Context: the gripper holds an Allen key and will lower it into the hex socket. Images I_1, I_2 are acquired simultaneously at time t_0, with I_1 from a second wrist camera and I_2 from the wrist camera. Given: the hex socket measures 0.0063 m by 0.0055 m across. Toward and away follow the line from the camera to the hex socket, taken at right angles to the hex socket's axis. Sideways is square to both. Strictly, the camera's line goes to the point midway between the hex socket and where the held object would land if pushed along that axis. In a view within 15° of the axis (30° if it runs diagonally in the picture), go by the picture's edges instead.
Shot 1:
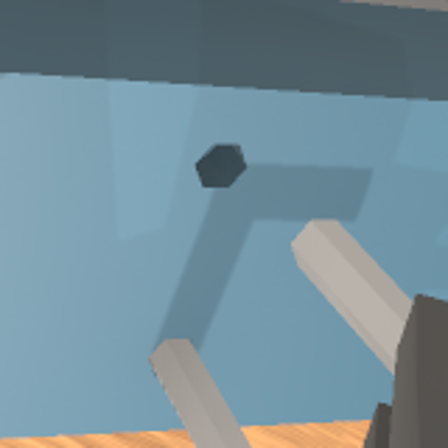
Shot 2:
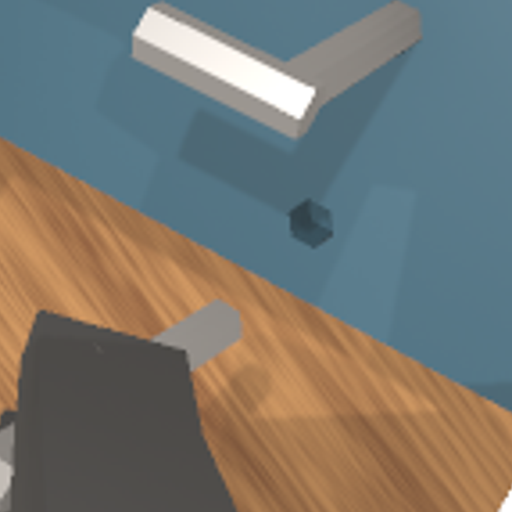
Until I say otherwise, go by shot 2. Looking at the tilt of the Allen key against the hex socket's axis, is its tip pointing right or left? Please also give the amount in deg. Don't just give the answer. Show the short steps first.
Tip at (222, 323)
10 mm back along its center line: (178, 351)
If it were straight, that would be at (186, 354)
The difference has a component of 8.3 px left
At about 8.66 px/mm, that's 8.3 / 8.66 = 1.0 mm
Its rear end leans asin(1.0 / 10) = 6° that way, so its tip points right
Answer: right, 6°
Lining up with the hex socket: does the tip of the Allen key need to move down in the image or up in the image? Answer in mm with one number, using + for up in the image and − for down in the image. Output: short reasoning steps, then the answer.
Tip at (222, 323), hex socket at (311, 223)
Gap along the axis ≈ 23.6 mm
Pushed straight in, it lands at (295, 259)
Its miss has a component of 37.7 px down in the image
Scale that way ≈ 7.69 px/mm
Offset = 37.7 / 7.69 = 4.9 mm
Answer: 4.9
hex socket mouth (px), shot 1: (221, 166)
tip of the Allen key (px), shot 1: (315, 240)
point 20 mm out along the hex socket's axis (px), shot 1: (288, 264)
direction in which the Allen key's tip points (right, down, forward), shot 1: [-0.52, -0.58, 0.62]
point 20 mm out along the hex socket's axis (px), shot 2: (250, 274)
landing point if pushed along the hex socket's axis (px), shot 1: (232, 124)
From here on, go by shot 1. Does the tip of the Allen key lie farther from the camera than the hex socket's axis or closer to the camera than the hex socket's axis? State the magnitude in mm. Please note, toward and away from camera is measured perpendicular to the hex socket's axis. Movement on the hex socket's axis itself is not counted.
closer, 3.8 mm
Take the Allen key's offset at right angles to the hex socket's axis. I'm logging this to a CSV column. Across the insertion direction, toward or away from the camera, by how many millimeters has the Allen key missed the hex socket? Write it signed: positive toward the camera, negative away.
3.8
